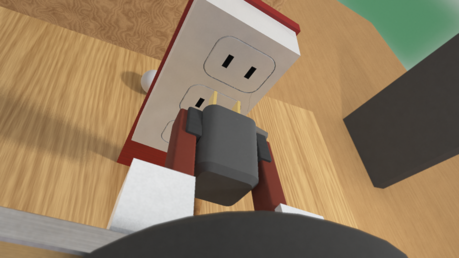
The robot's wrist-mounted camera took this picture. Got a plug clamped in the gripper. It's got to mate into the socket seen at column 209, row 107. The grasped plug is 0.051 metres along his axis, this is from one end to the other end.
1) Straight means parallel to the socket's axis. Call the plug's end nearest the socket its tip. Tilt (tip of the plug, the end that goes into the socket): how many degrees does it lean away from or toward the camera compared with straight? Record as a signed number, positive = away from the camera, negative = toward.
2°
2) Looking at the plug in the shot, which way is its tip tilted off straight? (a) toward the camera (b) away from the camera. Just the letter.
b
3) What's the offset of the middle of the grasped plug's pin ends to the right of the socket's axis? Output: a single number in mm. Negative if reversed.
7.4
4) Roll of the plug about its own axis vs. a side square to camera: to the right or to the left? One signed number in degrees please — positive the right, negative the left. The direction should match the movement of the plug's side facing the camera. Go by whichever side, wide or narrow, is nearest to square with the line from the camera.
24
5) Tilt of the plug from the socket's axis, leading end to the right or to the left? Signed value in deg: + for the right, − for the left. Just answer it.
0
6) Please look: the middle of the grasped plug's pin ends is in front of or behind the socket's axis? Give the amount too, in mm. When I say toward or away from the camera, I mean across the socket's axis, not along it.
in front, 16.5 mm
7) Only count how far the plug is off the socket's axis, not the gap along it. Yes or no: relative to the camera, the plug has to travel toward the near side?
No
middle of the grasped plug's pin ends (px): [224, 100]
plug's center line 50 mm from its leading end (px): [218, 187]
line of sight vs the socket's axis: 44°
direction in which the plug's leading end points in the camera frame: [0.04, -0.73, 0.69]
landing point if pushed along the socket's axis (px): [226, 86]
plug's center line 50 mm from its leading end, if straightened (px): [216, 190]
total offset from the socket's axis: 18.1 mm
